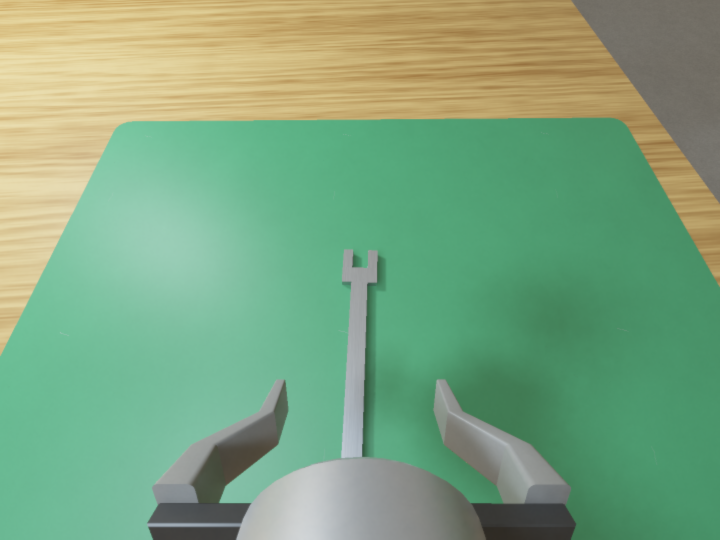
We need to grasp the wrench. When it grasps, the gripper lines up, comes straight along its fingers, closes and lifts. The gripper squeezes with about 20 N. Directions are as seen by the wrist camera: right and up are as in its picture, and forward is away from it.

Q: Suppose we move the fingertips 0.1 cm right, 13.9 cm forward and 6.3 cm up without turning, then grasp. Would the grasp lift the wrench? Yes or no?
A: No
